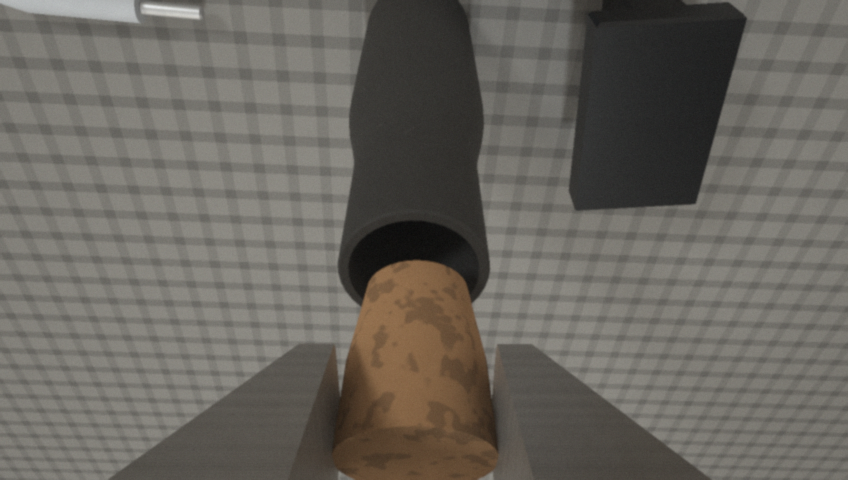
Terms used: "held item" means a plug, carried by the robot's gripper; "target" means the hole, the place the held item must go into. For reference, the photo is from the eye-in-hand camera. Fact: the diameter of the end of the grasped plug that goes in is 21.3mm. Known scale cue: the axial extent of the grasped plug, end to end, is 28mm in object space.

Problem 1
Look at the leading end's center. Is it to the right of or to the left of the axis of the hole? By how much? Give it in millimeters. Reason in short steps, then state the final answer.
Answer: Leading end at [417, 292], hole at [413, 272]
Gap along the axis ≈ 2.4 mm
Pushed straight in, it lands at [417, 282]
Its miss has a component of 3.7 px to the right
Scale that way ≈ 5.95 px/mm
Offset = 3.7 / 5.95 = 0.6 mm
Answer: Right, 0.6 mm
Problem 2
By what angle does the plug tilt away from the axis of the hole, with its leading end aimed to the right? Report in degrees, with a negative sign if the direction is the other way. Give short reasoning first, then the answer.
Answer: Leading end at [417, 292]
20 mm back along its center line: [416, 404]
If it were straight, that would be at [416, 392]
The difference has a component of 0.0 px to the left
At about 7.05 px/mm, that's 0.0 / 7.05 = 0.0 mm
Its rear end leans asin(0.0 / 20) = 0° that way
Answer: 0
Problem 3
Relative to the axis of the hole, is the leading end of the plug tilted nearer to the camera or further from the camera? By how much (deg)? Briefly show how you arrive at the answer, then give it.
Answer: If it were straight, the plug would be seen about 44° from end-on
It's seen about 54° from end-on
Its rear end leans 54 - 44 = 10° further from the camera, so its leading end points nearer to the camera
Answer: Nearer, 10°
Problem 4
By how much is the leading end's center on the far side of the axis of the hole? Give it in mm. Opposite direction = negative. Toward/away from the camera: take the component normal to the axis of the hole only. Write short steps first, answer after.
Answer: Leading end at [417, 292], hole at [413, 272]
Gap along the axis ≈ 2.4 mm
Pushed straight in, it lands at [417, 282]
Its miss has a component of 9.7 px further from the camera
Scale that way ≈ 4.37 px/mm
Offset = 9.7 / 4.37 = 2.2 mm
Answer: 2.2
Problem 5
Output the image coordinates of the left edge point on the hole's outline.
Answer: [348, 271]
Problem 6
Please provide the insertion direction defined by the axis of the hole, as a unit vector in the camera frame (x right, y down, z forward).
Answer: [0.00, -0.63, 0.78]
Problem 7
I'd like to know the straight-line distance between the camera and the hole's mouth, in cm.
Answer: 9.9 cm
